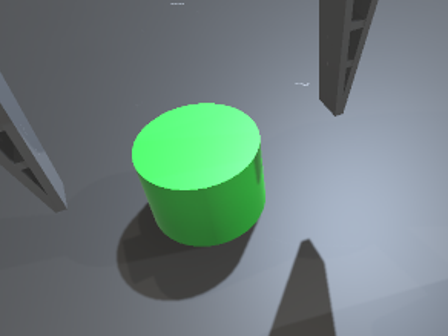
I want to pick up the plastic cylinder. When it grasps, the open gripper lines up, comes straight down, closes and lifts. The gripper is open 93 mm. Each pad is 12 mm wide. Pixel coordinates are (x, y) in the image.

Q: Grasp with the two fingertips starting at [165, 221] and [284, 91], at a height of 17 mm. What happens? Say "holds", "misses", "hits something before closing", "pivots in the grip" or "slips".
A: holds
